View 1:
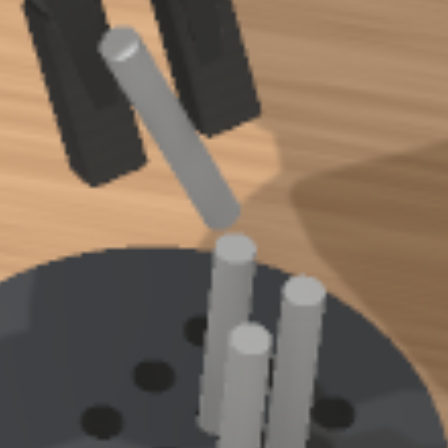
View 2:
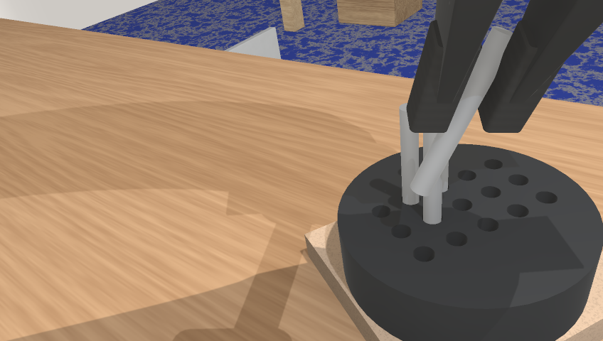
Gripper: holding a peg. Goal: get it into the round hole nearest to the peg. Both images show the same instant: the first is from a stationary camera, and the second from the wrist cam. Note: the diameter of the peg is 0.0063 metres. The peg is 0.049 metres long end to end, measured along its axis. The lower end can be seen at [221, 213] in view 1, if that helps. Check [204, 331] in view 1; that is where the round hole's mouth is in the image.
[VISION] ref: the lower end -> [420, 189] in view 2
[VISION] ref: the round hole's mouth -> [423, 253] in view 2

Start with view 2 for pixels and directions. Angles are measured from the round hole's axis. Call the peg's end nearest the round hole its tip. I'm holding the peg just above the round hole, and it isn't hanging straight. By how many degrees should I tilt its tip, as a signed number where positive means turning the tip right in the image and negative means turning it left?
24°
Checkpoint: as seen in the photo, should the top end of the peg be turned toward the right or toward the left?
left
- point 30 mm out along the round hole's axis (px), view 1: [217, 202]
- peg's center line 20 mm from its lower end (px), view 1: [181, 146]
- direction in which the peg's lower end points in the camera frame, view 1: [0.36, 0.55, 0.76]
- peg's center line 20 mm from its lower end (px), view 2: [450, 132]
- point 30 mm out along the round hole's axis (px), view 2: [423, 180]
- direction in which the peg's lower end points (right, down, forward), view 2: [-0.28, 0.79, 0.54]
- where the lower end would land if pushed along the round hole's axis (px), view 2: [420, 254]
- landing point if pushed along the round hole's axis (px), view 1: [210, 328]
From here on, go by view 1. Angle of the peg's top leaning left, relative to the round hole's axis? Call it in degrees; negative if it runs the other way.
21
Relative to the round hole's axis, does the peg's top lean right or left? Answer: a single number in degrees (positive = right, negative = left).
-21
